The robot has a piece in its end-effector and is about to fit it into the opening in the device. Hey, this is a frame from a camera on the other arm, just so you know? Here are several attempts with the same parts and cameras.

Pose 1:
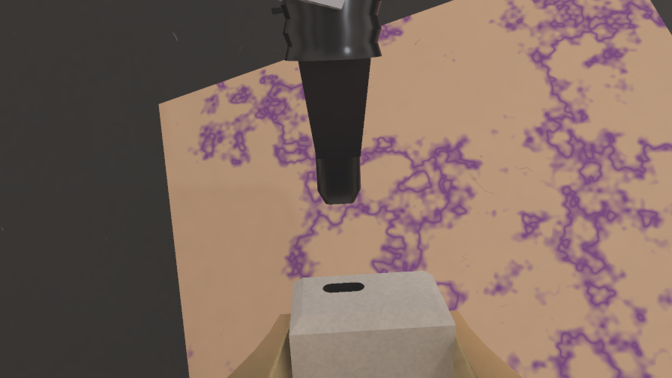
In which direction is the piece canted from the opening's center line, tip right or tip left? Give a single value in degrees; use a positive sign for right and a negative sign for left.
0

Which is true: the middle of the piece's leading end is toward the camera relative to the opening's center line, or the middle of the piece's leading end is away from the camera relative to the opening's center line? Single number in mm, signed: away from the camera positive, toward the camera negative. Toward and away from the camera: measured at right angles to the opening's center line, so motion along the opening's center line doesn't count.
0.0
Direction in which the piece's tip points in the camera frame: [0.04, 0.95, 0.31]

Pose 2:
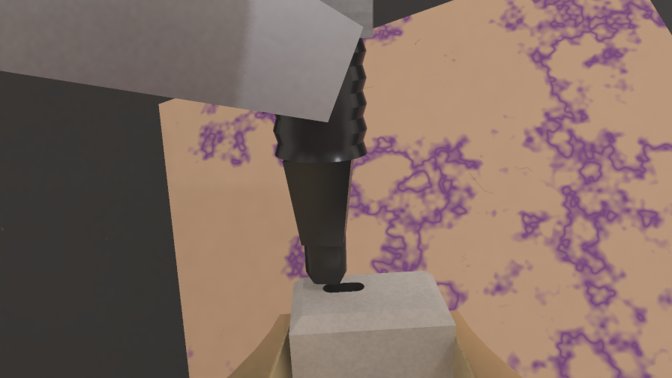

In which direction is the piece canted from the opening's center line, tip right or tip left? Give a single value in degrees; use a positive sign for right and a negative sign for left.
-1

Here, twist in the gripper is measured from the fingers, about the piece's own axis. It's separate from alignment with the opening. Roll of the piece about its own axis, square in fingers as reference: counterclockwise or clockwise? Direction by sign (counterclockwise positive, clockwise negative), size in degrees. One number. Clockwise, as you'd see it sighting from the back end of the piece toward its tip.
-8

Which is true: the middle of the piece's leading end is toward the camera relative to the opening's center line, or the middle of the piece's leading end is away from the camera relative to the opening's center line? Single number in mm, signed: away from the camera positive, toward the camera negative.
-0.5
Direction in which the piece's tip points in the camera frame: [0.03, 0.94, 0.33]

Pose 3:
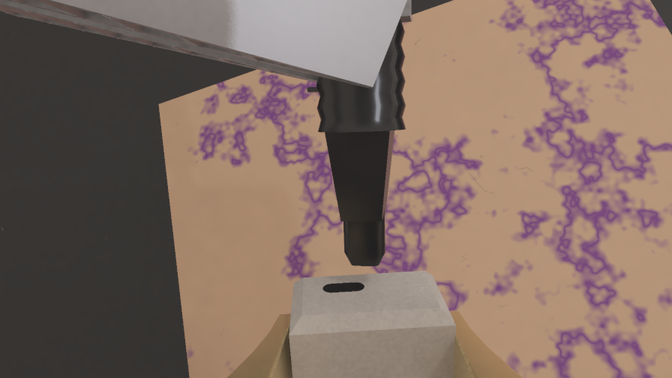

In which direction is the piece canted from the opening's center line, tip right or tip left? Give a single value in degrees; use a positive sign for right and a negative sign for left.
0

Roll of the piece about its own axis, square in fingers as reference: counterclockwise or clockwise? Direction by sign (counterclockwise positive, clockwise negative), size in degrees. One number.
-13

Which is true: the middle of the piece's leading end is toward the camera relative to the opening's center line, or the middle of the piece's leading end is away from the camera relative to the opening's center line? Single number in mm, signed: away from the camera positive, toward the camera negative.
0.5
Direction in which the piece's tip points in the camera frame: [0.03, 0.99, 0.15]

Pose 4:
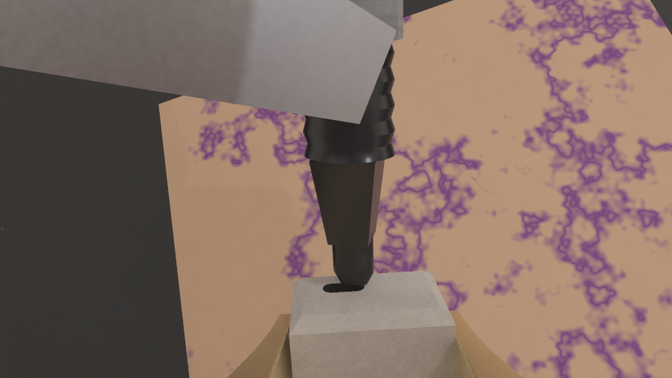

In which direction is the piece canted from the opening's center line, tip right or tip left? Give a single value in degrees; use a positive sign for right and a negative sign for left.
0

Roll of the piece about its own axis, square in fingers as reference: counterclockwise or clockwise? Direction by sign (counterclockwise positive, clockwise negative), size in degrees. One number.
-17

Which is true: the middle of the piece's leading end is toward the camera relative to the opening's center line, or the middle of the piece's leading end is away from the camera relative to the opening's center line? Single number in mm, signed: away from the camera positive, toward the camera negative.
0.0
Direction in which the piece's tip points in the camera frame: [0.04, 0.95, 0.32]

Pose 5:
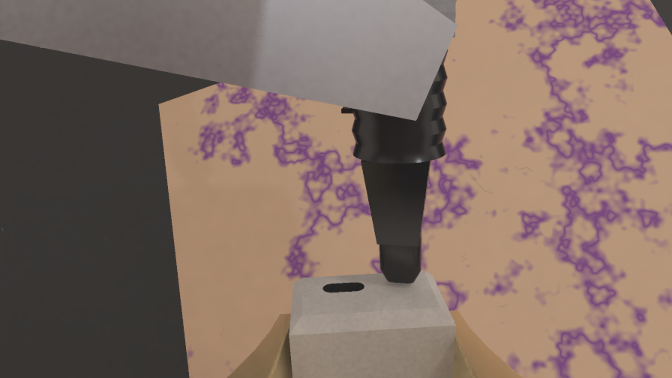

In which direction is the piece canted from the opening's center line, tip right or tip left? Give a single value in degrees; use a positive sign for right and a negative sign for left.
1

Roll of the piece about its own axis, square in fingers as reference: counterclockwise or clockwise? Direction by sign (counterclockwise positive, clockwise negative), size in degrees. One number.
-16
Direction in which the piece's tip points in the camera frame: [0.06, 0.94, 0.34]

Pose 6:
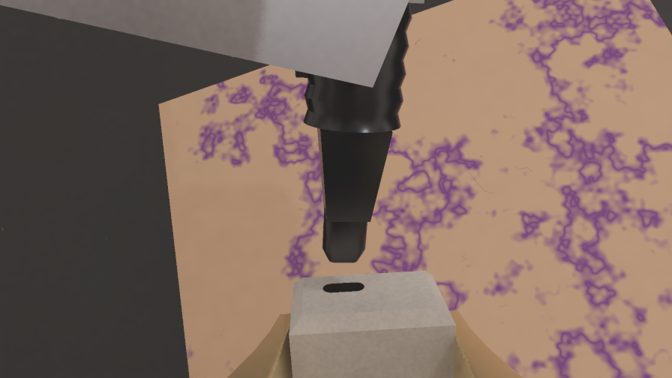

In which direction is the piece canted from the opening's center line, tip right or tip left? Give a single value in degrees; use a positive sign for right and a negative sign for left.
-6

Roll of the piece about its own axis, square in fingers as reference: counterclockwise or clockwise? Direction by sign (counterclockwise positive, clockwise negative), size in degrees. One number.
4

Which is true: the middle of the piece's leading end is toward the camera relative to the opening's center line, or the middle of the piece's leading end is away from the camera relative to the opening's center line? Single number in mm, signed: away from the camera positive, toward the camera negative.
-2.8
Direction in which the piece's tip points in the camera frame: [-0.05, 0.94, 0.34]
